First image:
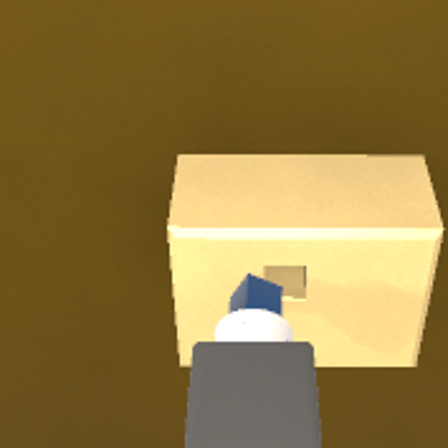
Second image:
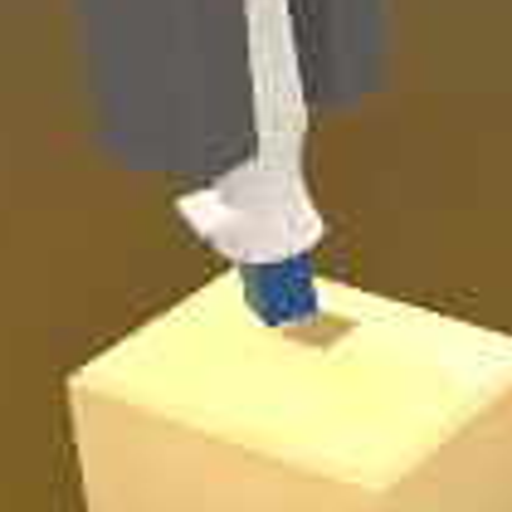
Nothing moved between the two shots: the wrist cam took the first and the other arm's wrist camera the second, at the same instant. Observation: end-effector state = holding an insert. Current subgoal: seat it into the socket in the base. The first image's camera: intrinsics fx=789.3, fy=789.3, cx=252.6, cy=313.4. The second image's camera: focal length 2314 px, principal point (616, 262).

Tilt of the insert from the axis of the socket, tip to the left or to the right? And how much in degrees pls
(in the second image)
right, 4 deg

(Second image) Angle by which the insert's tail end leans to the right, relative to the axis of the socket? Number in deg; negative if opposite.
-4

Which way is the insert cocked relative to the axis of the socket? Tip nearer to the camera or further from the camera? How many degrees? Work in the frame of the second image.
further, 2 deg

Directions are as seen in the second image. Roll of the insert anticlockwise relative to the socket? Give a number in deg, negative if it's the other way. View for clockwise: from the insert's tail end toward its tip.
-28

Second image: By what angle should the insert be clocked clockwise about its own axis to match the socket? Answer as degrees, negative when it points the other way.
-28

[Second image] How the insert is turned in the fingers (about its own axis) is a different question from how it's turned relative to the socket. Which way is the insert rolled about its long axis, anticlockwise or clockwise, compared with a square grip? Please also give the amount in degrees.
clockwise, 28 deg

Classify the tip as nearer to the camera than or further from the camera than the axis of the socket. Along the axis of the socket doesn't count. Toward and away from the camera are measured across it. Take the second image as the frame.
further

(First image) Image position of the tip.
(256, 291)

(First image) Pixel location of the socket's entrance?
(284, 282)

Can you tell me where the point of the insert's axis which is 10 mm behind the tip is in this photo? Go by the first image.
(254, 331)

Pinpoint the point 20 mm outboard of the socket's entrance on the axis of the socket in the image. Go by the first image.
(287, 361)

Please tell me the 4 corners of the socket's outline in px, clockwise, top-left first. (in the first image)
(264, 266), (306, 266), (305, 298), (263, 298)

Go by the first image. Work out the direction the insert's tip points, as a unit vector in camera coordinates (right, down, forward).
[0.04, -0.72, 0.69]

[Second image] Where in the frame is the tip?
(282, 308)

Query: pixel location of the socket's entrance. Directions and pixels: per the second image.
(319, 328)

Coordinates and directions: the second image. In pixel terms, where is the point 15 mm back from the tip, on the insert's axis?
(263, 207)

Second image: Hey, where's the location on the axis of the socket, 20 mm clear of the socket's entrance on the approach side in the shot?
(305, 188)

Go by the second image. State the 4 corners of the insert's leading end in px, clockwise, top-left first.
(245, 305), (296, 287), (319, 311), (267, 330)

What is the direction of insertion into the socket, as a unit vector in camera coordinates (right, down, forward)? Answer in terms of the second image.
[0.02, 0.87, 0.49]

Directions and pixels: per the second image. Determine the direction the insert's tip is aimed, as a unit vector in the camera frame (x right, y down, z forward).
[0.08, 0.85, 0.52]

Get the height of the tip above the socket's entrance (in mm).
1.6 mm

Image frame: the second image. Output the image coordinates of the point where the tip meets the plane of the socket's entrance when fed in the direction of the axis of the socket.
(283, 319)

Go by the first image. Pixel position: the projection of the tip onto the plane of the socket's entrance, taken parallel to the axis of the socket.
(256, 285)
